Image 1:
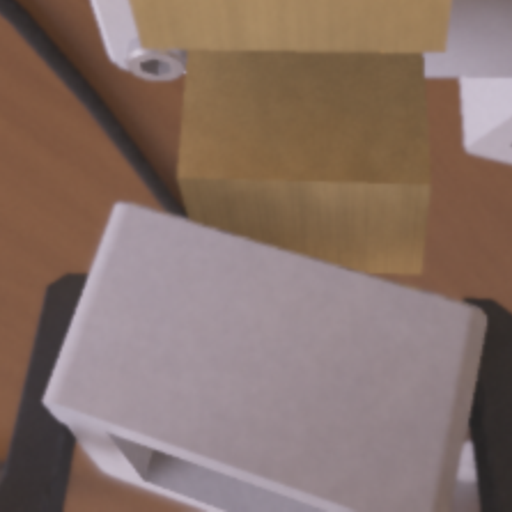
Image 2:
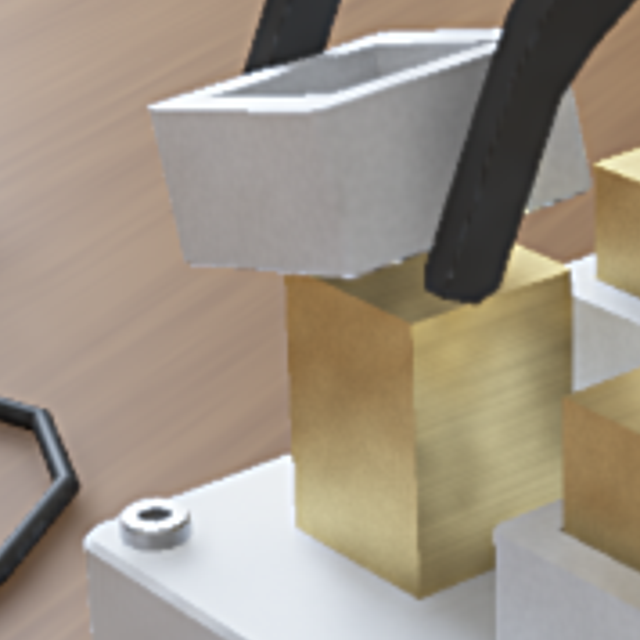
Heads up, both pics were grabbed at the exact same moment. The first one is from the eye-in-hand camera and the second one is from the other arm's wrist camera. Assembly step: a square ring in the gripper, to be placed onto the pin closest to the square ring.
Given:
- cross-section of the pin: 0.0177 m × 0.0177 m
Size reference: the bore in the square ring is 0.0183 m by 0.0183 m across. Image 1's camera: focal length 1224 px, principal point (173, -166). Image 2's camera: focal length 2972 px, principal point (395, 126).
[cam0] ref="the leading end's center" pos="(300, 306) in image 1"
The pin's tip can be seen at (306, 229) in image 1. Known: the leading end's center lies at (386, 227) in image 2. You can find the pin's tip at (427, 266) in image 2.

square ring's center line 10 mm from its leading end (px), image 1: (263, 444)
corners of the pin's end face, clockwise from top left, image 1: (177, 177), (431, 184), (421, 274), (201, 266)
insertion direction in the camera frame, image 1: [0.08, -0.78, 0.62]
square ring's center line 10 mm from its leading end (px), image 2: (361, 113)
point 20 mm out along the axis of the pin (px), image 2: (422, 45)
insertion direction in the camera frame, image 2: [0.03, 0.94, 0.34]
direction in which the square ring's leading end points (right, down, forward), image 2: [0.21, 0.96, 0.16]
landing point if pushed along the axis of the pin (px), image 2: (387, 276)
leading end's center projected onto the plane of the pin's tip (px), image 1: (301, 247)
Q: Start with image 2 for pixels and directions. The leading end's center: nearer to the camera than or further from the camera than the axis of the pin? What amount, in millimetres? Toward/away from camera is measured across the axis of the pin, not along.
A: nearer, 2.0 mm
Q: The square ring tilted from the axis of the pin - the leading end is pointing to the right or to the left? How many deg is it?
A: right, 11°
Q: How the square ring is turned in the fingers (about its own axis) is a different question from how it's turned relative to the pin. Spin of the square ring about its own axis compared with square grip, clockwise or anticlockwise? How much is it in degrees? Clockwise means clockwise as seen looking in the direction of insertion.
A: anticlockwise, 4°
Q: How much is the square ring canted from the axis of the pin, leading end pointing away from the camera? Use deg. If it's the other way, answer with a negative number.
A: -10
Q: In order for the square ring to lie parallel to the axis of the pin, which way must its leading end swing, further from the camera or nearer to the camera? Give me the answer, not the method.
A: further
